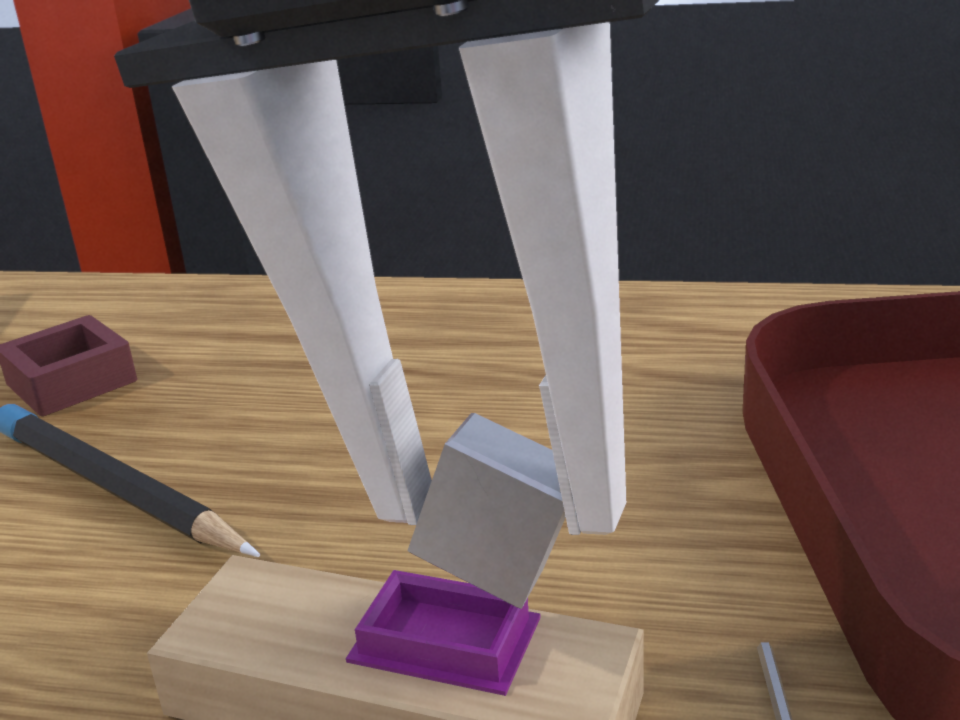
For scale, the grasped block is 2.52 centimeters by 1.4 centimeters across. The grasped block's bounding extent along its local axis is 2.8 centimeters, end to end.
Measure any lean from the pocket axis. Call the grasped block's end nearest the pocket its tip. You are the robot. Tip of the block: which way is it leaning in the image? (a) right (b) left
b
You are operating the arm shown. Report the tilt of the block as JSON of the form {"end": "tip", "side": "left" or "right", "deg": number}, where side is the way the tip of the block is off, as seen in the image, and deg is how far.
{"end": "tip", "side": "left", "deg": 21}
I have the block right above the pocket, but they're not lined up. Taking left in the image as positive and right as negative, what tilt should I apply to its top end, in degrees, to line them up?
21°
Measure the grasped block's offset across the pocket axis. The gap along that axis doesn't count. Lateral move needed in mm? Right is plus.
-7.6 mm
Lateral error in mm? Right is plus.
7.6 mm
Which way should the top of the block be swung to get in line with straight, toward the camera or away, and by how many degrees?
Away from the camera, 4°
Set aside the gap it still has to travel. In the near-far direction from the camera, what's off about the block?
It's too near the camera.
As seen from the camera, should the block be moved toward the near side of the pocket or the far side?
far
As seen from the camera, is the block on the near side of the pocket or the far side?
near
